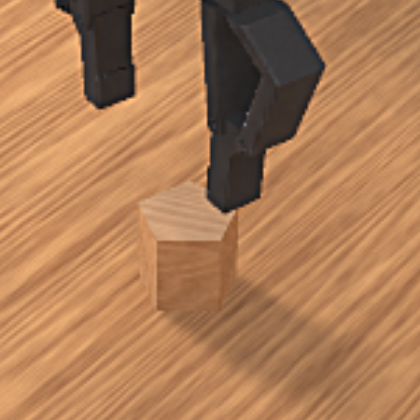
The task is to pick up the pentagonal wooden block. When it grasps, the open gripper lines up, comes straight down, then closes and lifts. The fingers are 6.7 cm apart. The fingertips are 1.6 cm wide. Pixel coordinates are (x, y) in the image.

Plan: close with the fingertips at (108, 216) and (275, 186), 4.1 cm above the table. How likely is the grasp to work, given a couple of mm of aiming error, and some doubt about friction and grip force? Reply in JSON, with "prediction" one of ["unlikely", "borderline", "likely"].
{"prediction": "unlikely"}
